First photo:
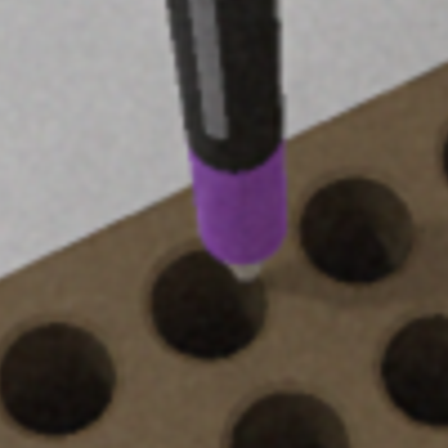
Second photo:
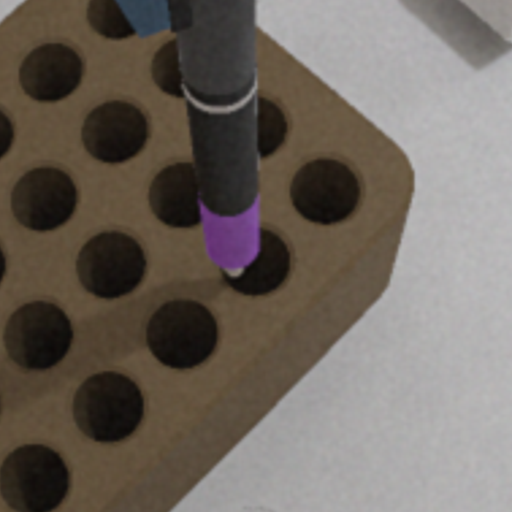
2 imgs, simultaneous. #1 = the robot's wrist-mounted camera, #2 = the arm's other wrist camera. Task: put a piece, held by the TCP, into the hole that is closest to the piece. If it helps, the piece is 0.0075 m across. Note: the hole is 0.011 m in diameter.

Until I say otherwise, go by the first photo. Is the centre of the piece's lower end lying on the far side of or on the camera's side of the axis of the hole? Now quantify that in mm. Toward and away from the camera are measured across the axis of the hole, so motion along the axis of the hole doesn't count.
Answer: Far side, 1.8 mm

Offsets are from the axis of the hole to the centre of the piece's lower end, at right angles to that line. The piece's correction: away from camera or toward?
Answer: Toward the camera.

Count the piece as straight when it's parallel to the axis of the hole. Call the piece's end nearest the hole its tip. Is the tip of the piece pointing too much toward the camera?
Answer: No
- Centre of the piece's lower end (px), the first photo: (248, 282)
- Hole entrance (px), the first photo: (208, 300)
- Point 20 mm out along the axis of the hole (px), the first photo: (207, 218)
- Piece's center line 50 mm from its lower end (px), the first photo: (227, 45)
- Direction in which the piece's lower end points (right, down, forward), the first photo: [0.03, 0.38, 0.93]
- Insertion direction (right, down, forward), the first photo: [-0.01, 0.40, 0.92]
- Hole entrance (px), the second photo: (254, 259)
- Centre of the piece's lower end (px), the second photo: (235, 277)
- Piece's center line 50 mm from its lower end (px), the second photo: (224, 141)
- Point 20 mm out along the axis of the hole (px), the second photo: (248, 218)
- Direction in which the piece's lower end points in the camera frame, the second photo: [0.03, 0.38, 0.93]
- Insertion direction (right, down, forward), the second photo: [0.06, 0.34, 0.94]
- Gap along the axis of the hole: 0.2 mm
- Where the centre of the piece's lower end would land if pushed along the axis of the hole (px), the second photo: (235, 277)
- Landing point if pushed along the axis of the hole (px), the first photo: (248, 283)

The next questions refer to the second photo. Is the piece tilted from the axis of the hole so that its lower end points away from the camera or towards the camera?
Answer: Towards

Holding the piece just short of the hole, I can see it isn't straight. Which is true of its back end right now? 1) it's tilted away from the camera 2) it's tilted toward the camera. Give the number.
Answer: 1
